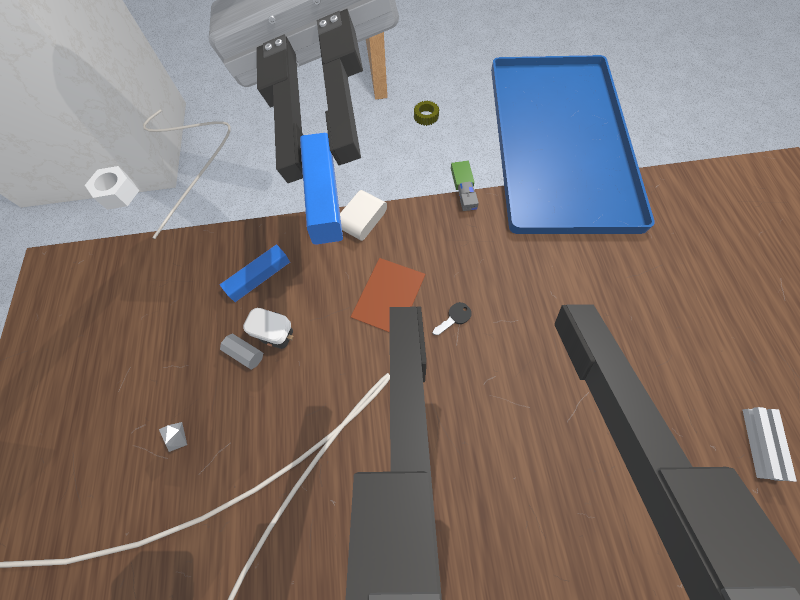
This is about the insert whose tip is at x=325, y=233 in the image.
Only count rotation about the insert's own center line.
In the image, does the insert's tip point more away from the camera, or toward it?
Toward

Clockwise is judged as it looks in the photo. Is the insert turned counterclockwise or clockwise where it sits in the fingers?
Clockwise
